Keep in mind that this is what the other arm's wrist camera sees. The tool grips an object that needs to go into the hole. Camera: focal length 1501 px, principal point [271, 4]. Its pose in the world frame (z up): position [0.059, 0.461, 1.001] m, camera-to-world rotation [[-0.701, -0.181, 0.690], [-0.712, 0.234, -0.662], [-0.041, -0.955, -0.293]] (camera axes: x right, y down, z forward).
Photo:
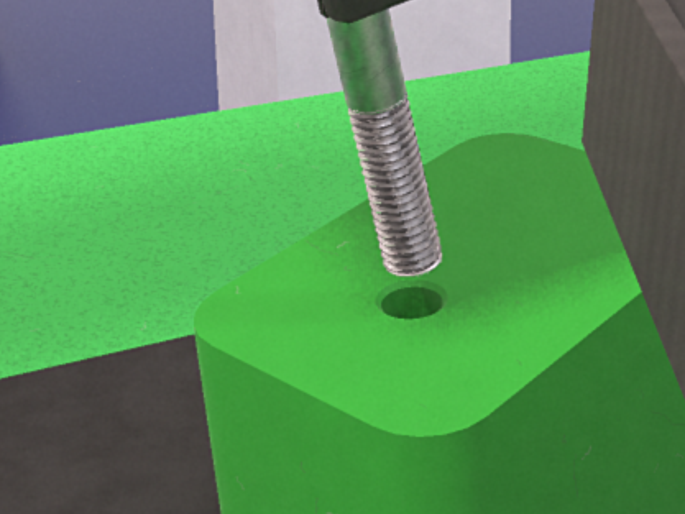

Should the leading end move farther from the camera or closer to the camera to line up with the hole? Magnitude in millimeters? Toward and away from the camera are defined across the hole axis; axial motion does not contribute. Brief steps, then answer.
Leading end at [413, 261], hole at [411, 298]
Gap along the axis ≈ 8.6 mm
Pushed straight in, it lands at [417, 305]
Its miss has a component of 7.3 px closer to the camera
Scale that way ≈ 3.25 px/mm
Offset = 7.3 / 3.25 = 2.2 mm
=> Farther, 2.2 mm

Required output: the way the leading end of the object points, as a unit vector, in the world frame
[-0.04, -0.22, -0.98]

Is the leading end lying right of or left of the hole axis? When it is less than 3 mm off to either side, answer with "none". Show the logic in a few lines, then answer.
Leading end at [413, 261], hole at [411, 298]
Gap along the axis ≈ 8.6 mm
Pushed straight in, it lands at [417, 305]
Its miss has a component of 5.1 px right
Scale that way ≈ 5.97 px/mm
Offset = 5.1 / 5.97 = 0.9 mm
=> none

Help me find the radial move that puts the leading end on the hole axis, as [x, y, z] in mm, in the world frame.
[2.2, -1.1, 0.1]

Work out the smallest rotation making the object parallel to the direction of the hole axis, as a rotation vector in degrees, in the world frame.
[7, -2, 0]

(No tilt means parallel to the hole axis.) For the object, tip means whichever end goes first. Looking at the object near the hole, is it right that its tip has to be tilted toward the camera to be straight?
Yes

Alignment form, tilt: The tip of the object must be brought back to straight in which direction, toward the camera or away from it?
The tip must be brought back 4° toward the camera.
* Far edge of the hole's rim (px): [410, 282]
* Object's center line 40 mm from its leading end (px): [365, 49]
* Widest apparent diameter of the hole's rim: 62 px
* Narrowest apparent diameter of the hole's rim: 33 px
